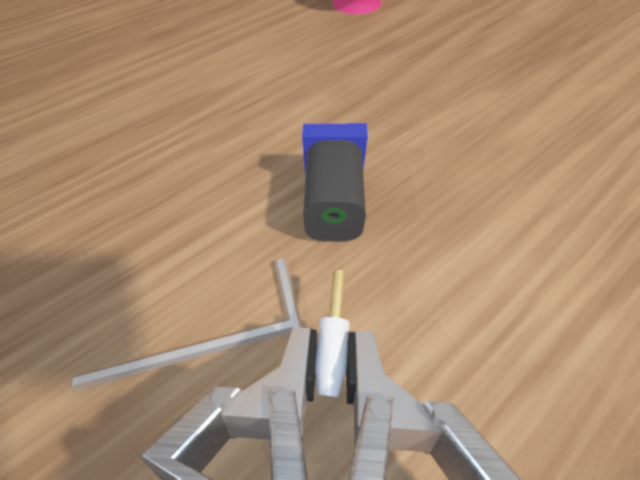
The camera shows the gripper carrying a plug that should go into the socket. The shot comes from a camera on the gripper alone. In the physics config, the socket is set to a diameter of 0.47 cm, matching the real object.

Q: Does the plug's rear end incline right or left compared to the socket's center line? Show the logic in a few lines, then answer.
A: Tip at [339, 270]
30 mm back along its center line: [331, 360]
If it were straight, that would be at [340, 359]
The difference has a component of 8.8 px left
At about 3.29 px/mm, that's 8.8 / 3.29 = 2.7 mm
Its rear end leans asin(2.7 / 30) = 5° that way, so its tip points right
=> Left
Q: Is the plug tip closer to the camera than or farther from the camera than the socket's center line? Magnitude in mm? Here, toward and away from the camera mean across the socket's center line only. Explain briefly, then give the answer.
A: Tip at [339, 270], socket at [333, 215]
Gap along the axis ≈ 24.7 mm
Pushed straight in, it lands at [338, 213]
Its miss has a component of 1.9 px closer to the camera
Scale that way ≈ 1.53 px/mm
Offset = 1.9 / 1.53 = 1.2 mm
=> 1.2 mm closer
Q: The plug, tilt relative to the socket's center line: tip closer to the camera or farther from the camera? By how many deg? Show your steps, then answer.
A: If it were straight, the plug would be seen about 63° from end-on
It's seen about 67° from end-on
Its rear end leans 67 - 63 = 4° farther from the camera, so its tip points closer to the camera
=> 4° closer
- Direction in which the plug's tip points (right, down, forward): [0.12, -0.88, 0.46]
